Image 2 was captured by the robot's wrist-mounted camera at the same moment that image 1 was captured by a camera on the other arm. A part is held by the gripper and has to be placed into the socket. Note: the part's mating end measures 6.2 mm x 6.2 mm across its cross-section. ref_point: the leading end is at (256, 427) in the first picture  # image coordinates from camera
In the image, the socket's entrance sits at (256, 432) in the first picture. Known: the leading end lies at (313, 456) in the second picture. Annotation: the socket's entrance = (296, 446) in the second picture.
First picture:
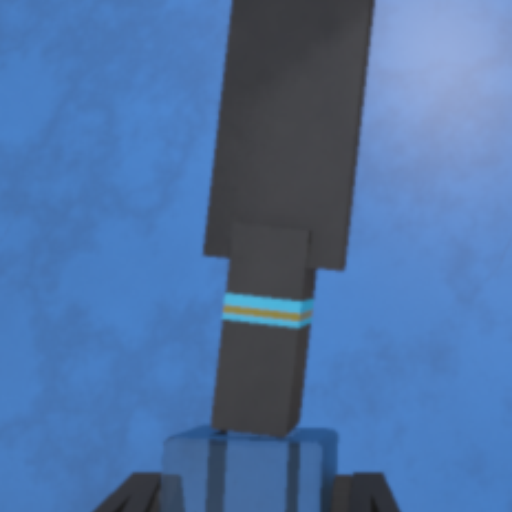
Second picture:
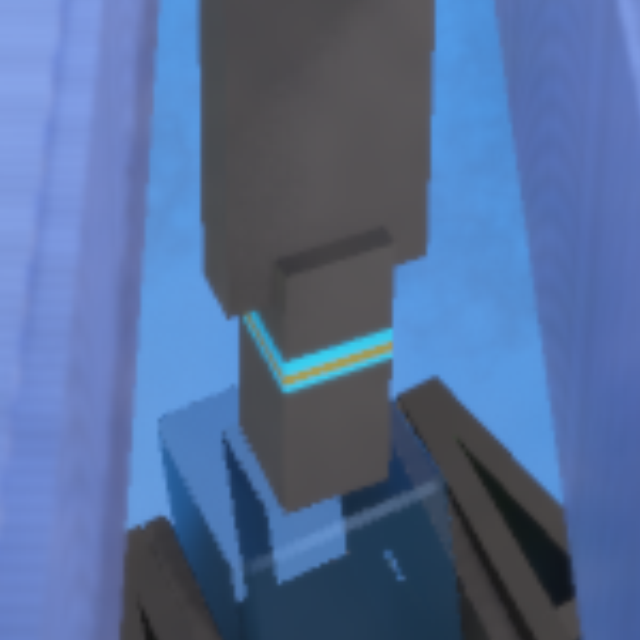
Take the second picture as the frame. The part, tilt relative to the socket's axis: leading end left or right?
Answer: Left
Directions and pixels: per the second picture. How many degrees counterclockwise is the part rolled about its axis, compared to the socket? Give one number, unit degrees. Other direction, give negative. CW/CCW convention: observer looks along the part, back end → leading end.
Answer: -1
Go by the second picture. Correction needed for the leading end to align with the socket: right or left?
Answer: Left
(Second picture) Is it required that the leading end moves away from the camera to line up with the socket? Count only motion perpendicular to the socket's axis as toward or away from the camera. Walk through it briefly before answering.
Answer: The second picture: leading end at (313, 456), socket at (296, 446)
The first picture: leading end at (256, 427), socket at (256, 432)
Let g be the gap along the axis, d the offset away from the second picture's camera, and s the offset to the right in the second picture
s ≈ 0.8 mm
In the second picture it looks -0.6 mm out along the axis: 0.71 g + 0.7 d = -0.6
In the first picture it looks 0.5 mm out along the axis: 0.99 g + 0.09 d - 0.05 s = 0.5
Solving: g = 0.7 mm, d = -1.6 mm
So: Yes
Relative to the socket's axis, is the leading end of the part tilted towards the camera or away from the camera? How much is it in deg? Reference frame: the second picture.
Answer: 3° away
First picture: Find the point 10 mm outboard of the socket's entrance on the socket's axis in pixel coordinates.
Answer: (262, 314)
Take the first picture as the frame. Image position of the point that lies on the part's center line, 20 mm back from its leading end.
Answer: (283, 187)
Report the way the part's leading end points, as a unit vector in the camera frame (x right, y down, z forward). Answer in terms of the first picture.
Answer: [-0.11, 0.99, -0.03]
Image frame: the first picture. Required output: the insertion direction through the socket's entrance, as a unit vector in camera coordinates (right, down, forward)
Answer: [-0.03, 0.99, -0.12]
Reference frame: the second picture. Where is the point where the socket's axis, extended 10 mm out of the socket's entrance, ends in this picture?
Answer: (277, 303)
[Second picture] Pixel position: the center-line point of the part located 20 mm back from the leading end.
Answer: (316, 169)
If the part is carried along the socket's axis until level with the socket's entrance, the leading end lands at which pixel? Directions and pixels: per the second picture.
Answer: (314, 465)
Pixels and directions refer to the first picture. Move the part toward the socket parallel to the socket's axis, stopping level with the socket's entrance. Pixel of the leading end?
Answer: (256, 434)
